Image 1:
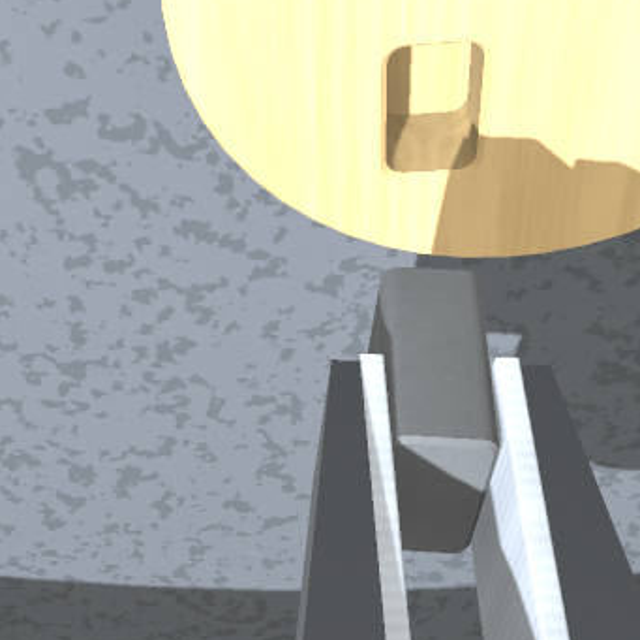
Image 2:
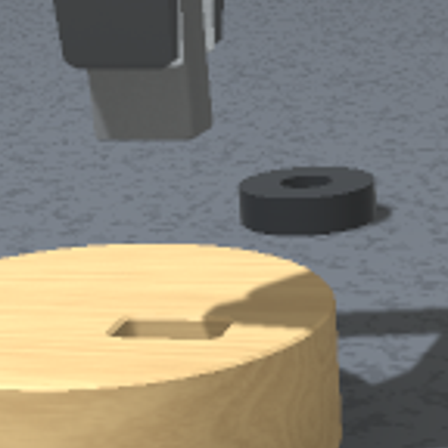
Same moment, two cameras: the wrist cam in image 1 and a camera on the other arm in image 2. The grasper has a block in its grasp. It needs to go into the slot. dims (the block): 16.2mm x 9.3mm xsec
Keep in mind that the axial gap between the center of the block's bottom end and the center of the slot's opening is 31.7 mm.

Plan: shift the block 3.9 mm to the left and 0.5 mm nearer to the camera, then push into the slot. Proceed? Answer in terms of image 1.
Not yet. That move goes the wrong way. Twist the block 7 degrees anticlockwise, as seen from its back end. Move the block 3.9 mm to the right and 0.5 mm nearer to the camera. Then push it straight in.
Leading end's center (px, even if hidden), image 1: (419, 326)
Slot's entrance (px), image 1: (433, 114)
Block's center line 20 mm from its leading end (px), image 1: (430, 488)
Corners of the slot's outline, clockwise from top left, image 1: (387, 51), (486, 43), (476, 172), (385, 177)
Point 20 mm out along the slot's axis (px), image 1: (449, 235)
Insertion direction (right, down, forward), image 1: [0.05, -0.78, 0.62]
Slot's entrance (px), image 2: (170, 326)
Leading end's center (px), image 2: (154, 134)
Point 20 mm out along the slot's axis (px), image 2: (160, 203)
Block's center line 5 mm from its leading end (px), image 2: (150, 101)
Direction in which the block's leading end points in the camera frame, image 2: [0.13, 0.95, 0.27]
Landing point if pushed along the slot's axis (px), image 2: (169, 334)
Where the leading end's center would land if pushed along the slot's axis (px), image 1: (398, 123)
